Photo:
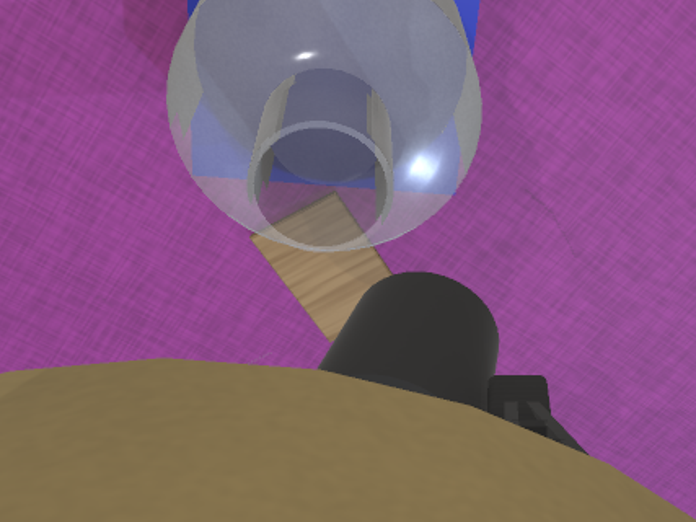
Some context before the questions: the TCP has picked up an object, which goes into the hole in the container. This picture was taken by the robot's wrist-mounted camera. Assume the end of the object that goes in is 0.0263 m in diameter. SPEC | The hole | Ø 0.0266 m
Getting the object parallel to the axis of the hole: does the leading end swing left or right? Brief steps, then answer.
Leading end at (425, 336)
10 mm back along its center line: (412, 371)
If it were straight, that would be at (428, 372)
The difference has a component of 16.2 px left
At about 6.37 px/mm, that's 16.2 / 6.37 = 2.5 mm
Its rear end leans asin(2.5 / 10) = 14° that way, so its leading end points right
Answer: left

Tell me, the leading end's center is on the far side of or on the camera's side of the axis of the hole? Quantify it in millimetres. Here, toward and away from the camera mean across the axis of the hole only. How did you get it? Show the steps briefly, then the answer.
Leading end at (425, 336), hole at (321, 189)
Gap along the axis ≈ 46.9 mm
Pushed straight in, it lands at (413, 208)
Its miss has a component of 18.2 px away from the camera
Scale that way ≈ 4.39 px/mm
Offset = 18.2 / 4.39 = 4.1 mm
Answer: far side, 4.1 mm

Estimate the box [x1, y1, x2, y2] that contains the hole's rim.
[254, 127, 386, 246]

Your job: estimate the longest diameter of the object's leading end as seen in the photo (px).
149 px

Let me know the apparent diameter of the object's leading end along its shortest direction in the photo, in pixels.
121 px

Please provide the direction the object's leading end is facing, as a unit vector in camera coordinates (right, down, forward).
[0.14, -0.51, 0.85]

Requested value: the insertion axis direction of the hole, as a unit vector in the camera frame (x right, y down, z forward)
[-0.12, -0.52, 0.84]

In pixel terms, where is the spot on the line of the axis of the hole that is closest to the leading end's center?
(309, 316)

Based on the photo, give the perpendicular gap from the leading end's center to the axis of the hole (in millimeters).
19.3 mm
